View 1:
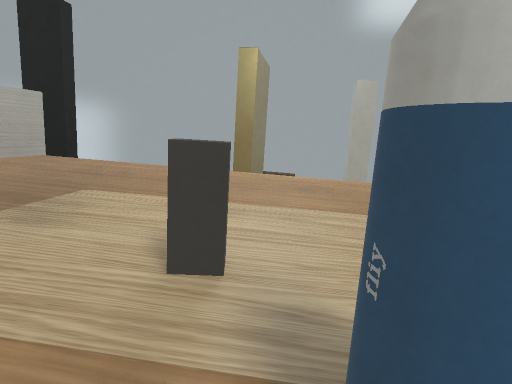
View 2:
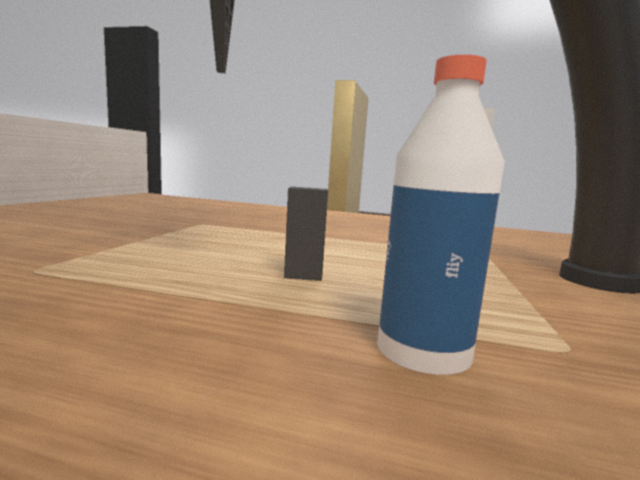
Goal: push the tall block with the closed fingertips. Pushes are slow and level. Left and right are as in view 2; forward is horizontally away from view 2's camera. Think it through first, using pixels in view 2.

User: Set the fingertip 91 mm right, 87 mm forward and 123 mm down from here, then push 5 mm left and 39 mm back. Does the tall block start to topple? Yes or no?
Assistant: Center of mass: [306, 233]
Path: [313, 202] to [308, 205]
The push is 80 mm up, and the edge of the base is 15 mm past the center of mass.
Tipping takes table friction over about 0.2, and most tables have more.
Answer: Yes
